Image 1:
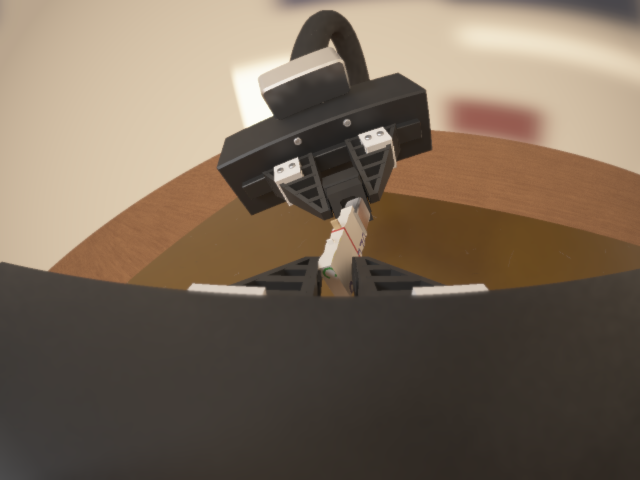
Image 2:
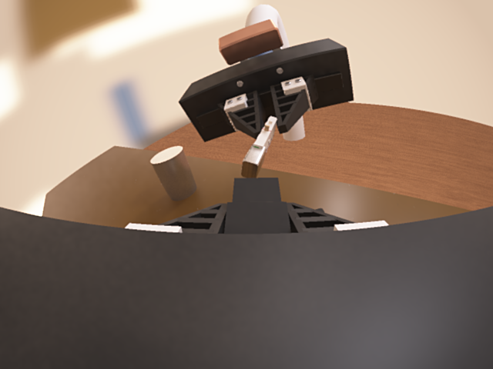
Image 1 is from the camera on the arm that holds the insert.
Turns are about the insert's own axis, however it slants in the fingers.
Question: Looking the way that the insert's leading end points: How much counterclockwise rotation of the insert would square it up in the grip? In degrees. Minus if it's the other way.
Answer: -28
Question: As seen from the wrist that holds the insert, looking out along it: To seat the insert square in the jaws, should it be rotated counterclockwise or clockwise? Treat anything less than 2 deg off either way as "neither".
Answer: Clockwise
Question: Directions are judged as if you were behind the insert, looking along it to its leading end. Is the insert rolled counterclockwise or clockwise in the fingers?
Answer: Counterclockwise
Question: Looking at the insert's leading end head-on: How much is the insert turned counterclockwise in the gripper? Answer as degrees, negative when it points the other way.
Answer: -28
